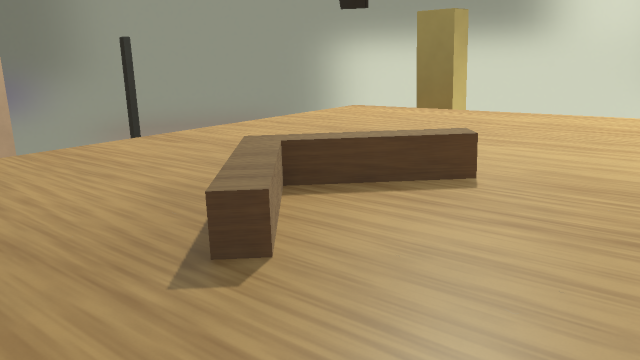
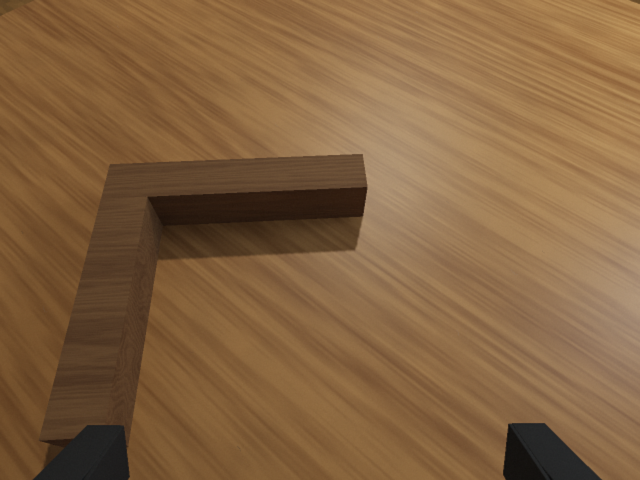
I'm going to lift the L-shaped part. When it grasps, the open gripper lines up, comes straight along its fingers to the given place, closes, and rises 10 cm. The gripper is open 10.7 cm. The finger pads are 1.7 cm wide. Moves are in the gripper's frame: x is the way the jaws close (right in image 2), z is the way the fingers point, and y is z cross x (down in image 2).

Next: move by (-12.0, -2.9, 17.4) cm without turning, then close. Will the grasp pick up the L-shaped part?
Yes.

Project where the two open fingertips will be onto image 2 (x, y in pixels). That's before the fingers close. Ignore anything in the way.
(49, 229) and (214, 229)
